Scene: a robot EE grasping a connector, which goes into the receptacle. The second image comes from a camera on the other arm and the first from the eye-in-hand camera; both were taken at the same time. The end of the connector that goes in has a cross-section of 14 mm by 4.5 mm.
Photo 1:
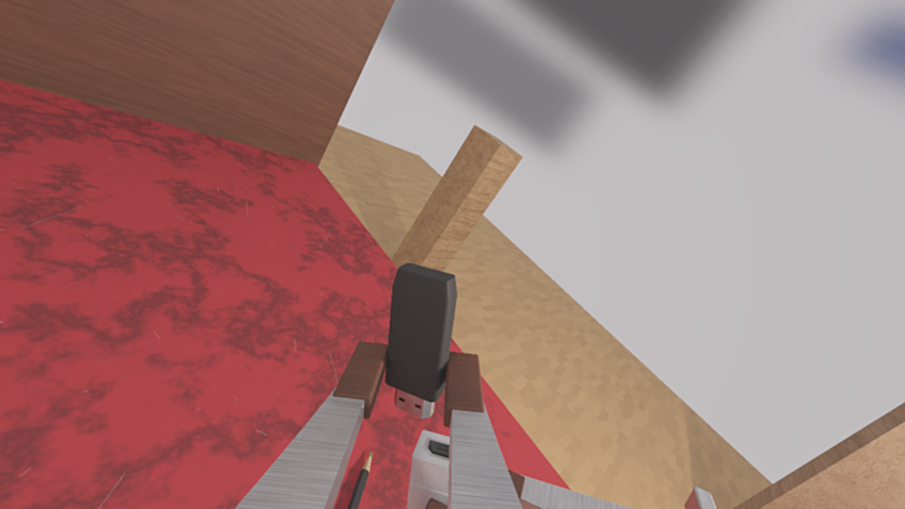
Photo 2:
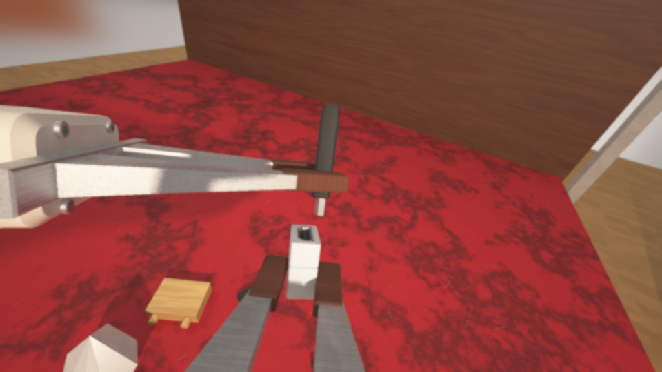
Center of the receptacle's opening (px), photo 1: x=449, y=451
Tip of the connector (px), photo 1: x=412, y=409
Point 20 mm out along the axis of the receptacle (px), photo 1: x=457, y=399
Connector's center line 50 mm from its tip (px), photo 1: x=426, y=272
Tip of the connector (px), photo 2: x=319, y=211
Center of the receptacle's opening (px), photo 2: x=305, y=233
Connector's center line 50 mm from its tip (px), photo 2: x=331, y=107
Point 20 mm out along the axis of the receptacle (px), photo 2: x=309, y=189
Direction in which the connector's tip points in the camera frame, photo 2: [-0.12, 0.97, 0.19]
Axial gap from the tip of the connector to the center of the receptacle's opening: 5.7 mm
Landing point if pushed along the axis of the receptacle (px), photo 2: x=318, y=222
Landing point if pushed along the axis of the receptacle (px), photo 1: x=410, y=422

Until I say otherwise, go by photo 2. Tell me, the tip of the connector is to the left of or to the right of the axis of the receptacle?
Right

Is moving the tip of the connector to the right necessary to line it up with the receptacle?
No

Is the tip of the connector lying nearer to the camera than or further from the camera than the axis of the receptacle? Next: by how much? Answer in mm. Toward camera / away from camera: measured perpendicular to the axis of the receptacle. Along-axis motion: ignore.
Further, 16.3 mm

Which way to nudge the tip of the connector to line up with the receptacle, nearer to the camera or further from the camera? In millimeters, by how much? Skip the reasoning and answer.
Nearer, 16.3 mm

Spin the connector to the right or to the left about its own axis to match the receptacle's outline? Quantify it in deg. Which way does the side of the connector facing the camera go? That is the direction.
Right, 10°
